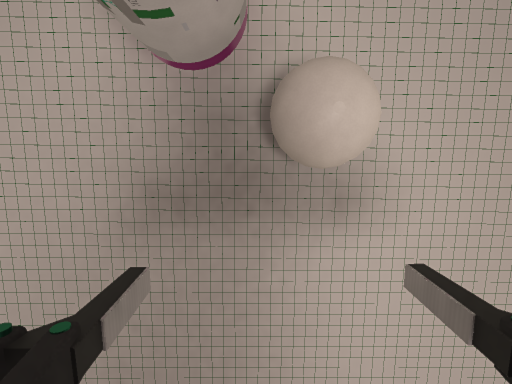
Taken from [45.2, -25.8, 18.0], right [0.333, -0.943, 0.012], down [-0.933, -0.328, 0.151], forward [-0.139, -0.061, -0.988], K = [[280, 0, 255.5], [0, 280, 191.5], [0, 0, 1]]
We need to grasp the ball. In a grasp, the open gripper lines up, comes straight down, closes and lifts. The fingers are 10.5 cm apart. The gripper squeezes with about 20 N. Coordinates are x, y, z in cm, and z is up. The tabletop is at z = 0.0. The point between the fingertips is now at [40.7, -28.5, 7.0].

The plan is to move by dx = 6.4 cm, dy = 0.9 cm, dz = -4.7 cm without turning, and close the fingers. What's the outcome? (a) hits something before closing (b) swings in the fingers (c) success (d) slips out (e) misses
c

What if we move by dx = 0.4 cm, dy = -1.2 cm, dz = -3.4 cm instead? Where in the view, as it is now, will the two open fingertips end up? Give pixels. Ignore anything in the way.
[197, 249] and [394, 247]

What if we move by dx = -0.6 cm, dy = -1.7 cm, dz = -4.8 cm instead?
[205, 259] and [382, 257]

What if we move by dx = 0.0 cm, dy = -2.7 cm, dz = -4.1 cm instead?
[222, 259] and [408, 257]

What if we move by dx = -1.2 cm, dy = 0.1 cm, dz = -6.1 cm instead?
[178, 250] and [344, 248]

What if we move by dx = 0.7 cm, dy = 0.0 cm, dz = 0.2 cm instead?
[153, 265] and [414, 262]

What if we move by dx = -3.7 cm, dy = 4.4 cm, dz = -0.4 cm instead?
[32, 319] and [274, 316]

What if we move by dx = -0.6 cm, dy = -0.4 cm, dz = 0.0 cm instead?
[155, 295] and [407, 291]
